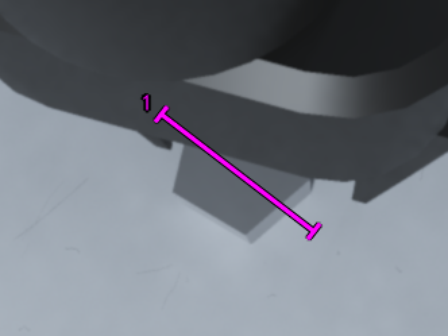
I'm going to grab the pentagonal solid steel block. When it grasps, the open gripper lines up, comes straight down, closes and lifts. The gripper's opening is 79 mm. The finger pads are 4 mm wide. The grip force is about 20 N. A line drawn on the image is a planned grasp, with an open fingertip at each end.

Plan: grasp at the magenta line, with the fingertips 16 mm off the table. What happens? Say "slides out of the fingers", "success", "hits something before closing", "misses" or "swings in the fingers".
success
